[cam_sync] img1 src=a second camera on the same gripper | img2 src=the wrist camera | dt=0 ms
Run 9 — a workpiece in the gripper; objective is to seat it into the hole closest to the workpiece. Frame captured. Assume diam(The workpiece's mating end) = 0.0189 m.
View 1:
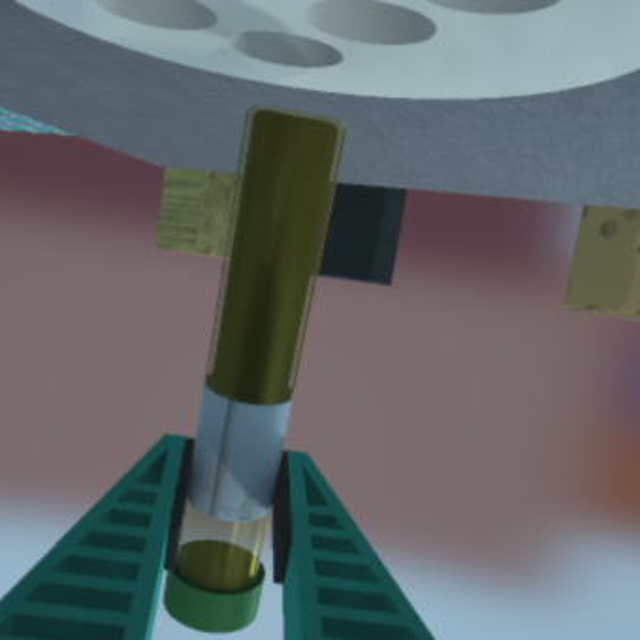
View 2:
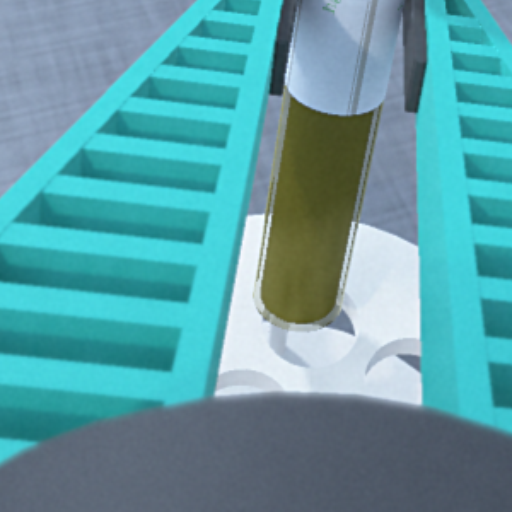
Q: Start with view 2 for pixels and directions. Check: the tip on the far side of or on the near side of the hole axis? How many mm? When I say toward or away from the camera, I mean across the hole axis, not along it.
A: near side, 2.1 mm

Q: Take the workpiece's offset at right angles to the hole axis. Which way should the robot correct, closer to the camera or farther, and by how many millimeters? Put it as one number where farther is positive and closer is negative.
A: +2.1 mm

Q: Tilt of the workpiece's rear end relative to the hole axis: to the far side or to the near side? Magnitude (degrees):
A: far side, 14.7°

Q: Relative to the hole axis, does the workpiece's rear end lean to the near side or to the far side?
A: far side

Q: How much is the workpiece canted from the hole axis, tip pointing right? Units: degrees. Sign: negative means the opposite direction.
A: -0.5

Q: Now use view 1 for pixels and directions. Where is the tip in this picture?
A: (297, 113)

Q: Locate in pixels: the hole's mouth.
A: (285, 50)

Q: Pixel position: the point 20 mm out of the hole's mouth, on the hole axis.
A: (270, 163)

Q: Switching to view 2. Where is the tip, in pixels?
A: (297, 300)

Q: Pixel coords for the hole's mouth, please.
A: (311, 321)

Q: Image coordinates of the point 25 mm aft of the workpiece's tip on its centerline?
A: (313, 207)

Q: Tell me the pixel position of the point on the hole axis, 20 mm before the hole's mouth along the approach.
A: (320, 270)

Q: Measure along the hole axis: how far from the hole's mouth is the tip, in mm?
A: 10.8 mm

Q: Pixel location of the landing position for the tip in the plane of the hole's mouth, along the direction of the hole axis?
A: (293, 327)

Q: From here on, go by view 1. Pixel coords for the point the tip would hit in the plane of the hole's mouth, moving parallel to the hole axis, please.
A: (306, 50)
